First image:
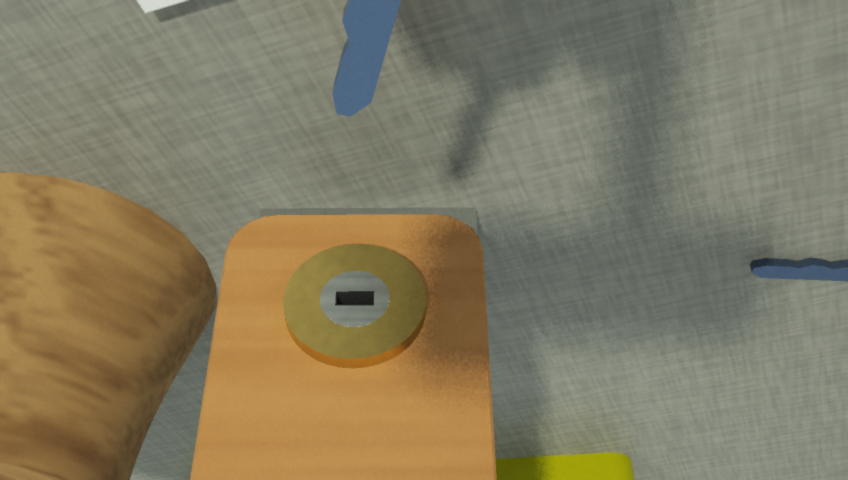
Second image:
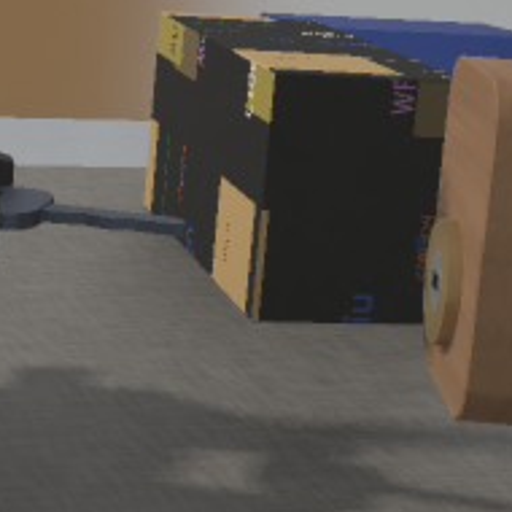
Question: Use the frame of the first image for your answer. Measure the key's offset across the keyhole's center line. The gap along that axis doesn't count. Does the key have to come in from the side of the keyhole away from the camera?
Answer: No
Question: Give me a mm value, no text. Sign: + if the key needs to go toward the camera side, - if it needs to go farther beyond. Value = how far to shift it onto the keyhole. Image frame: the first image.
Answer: -6.0
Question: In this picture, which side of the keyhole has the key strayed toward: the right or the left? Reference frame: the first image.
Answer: It has strayed toward the right.
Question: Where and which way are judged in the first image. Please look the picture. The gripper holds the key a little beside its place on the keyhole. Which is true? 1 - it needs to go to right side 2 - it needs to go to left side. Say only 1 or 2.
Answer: 2
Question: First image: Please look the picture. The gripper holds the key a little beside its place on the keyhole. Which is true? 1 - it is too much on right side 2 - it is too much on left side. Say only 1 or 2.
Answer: 1
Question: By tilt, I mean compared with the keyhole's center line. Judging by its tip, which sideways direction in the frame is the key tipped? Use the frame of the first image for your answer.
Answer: Left
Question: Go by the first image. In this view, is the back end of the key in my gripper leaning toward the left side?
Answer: No
